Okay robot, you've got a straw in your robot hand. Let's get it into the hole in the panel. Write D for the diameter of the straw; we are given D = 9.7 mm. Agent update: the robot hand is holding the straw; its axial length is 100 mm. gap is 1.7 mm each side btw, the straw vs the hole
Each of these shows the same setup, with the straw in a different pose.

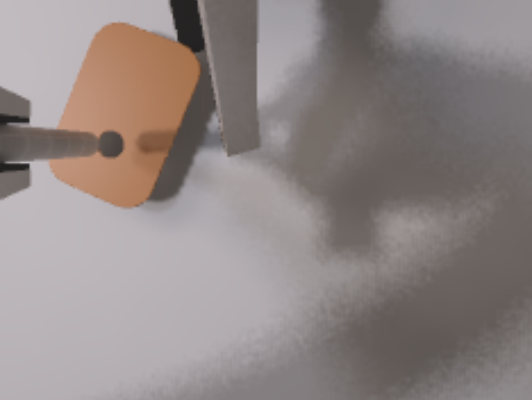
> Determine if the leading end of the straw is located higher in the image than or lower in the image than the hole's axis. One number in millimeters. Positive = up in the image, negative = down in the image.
0.0
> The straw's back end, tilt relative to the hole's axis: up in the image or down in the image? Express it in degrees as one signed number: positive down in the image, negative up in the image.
0
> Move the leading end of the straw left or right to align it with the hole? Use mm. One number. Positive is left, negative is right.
0.0

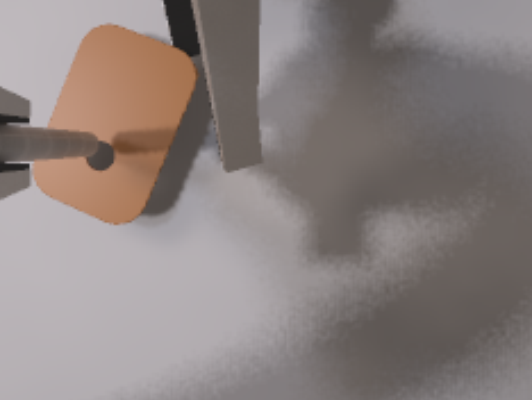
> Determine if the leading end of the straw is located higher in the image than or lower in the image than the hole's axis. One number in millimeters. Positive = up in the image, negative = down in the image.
5.1
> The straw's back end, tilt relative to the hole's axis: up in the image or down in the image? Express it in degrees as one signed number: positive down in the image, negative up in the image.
0
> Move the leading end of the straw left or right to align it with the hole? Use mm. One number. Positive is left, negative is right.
0.4

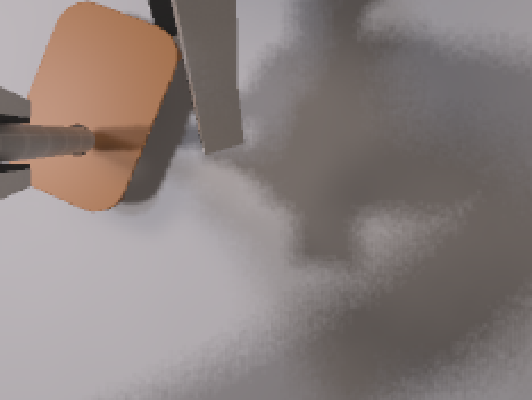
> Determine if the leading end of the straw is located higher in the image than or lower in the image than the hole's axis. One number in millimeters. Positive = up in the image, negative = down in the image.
0.0
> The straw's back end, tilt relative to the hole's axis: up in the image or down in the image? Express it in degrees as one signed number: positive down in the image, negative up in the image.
1
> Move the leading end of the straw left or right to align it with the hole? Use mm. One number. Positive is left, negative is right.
5.6

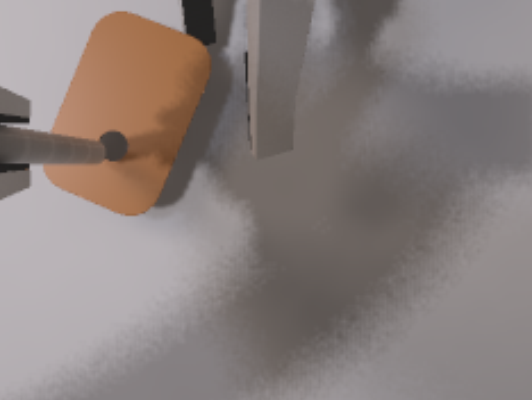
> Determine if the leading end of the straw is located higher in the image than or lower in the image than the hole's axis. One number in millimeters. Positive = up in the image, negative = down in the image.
-2.7
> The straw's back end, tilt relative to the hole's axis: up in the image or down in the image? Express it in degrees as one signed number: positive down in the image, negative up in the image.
-2
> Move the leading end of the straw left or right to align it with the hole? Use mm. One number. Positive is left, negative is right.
-4.9

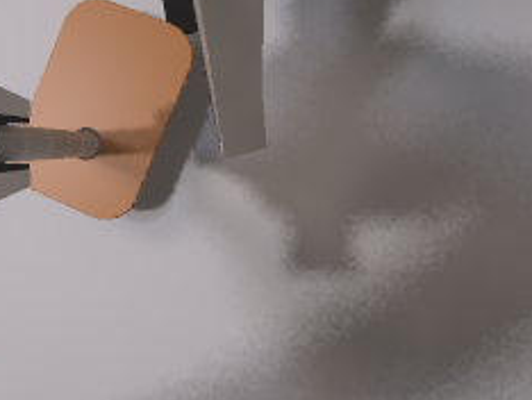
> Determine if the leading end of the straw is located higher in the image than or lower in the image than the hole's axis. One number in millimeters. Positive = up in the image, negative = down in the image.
-0.2
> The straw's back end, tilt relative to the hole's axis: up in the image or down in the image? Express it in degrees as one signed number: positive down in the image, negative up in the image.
0
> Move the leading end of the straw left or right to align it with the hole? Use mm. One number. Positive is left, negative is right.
0.5

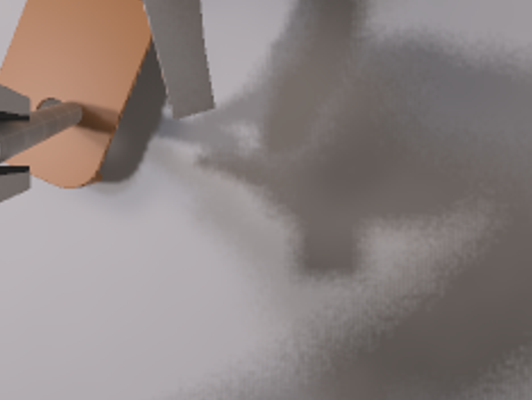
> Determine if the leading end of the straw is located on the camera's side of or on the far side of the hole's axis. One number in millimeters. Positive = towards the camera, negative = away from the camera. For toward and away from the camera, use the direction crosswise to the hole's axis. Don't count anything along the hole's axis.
8.7
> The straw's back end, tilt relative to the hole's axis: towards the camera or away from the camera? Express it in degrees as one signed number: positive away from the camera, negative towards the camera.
-6
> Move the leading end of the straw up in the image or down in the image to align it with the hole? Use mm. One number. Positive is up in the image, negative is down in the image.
-1.7

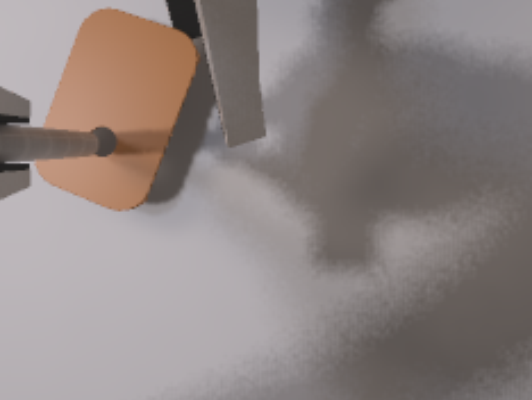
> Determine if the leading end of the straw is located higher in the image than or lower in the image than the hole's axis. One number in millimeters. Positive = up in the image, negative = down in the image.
-1.5
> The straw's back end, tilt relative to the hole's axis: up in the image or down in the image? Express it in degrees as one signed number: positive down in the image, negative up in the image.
1
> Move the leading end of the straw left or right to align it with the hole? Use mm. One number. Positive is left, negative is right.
-0.9

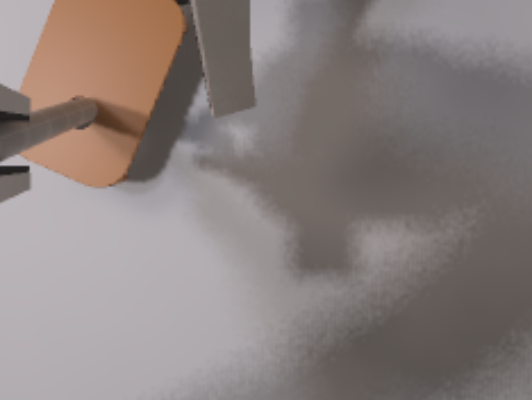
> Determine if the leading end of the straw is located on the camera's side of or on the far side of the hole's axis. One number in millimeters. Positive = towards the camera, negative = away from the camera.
2.9
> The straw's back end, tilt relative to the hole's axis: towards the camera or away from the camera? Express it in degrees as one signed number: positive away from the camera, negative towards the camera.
-2
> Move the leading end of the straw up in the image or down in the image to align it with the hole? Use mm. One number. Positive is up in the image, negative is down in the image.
-1.8
